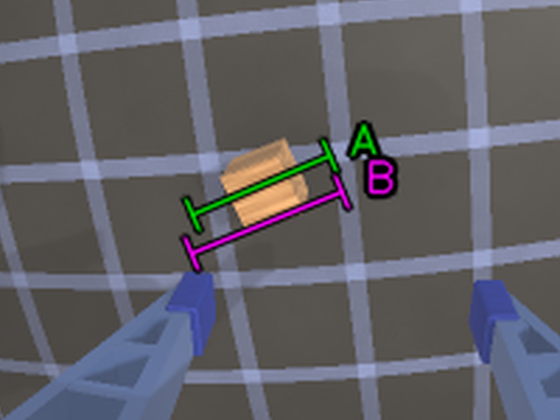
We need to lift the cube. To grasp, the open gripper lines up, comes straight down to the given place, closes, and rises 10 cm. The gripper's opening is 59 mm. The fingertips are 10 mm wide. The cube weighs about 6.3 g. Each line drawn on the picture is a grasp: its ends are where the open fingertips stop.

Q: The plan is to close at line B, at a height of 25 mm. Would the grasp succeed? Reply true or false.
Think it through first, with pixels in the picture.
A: Open fingertips: [191, 253] and [341, 191]
Way in: clear.
Between the pads: nothing. They close 3 mm short of it.
Answer: false
